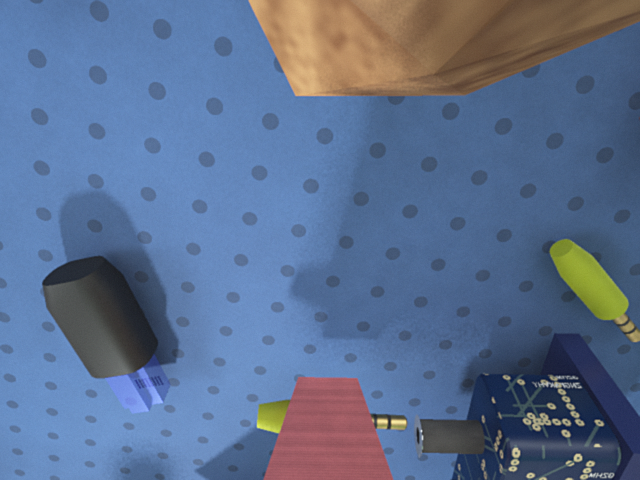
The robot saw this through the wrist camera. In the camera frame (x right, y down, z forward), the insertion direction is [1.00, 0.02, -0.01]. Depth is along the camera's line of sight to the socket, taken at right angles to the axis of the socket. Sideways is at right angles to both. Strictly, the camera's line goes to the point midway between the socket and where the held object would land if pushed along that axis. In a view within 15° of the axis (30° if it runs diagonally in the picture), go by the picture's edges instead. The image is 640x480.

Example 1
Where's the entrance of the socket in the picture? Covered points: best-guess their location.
(418, 435)
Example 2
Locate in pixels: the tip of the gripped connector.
(405, 422)
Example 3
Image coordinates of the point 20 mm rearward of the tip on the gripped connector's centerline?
(327, 418)
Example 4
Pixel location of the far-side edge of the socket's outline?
(416, 435)
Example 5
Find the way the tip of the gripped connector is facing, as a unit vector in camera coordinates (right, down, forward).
[0.99, 0.08, 0.08]
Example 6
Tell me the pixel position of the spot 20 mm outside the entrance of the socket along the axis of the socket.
(337, 433)
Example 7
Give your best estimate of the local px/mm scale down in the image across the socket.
4.4
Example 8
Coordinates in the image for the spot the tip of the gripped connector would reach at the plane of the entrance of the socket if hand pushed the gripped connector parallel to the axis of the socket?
(416, 422)
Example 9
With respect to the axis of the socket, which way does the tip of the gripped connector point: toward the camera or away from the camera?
away
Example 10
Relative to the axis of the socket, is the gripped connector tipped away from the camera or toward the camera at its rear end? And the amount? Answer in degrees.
toward, 7 degrees
